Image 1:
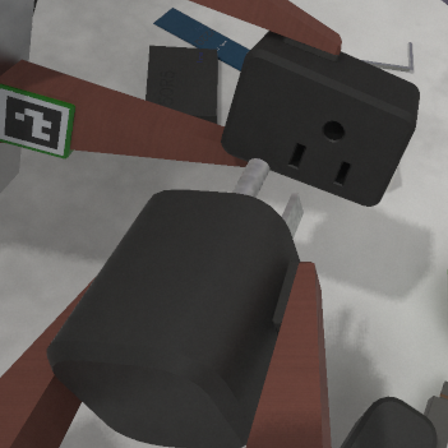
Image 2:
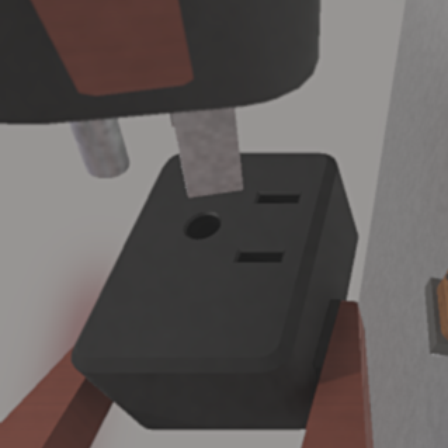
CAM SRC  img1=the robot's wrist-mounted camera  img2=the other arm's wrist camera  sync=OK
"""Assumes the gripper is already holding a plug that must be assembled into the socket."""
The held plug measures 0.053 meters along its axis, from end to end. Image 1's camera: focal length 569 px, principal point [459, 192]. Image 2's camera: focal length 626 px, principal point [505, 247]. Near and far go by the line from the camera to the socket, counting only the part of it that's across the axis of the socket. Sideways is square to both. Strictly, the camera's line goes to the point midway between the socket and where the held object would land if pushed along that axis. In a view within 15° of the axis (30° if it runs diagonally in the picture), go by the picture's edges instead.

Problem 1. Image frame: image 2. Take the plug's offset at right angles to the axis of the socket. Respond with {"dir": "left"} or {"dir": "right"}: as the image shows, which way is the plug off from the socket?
{"dir": "left"}
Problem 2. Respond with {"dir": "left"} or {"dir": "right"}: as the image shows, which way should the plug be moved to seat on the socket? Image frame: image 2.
{"dir": "right"}
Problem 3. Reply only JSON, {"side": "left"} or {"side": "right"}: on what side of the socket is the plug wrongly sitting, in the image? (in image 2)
{"side": "left"}
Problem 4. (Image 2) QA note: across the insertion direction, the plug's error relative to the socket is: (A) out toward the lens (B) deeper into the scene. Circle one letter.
A
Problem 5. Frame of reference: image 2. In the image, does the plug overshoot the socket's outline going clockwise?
No.
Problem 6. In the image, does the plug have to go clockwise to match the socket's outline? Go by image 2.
Yes.
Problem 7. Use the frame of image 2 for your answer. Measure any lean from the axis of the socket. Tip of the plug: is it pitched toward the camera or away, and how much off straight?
Away, 9°
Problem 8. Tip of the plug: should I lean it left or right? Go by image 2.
Right.
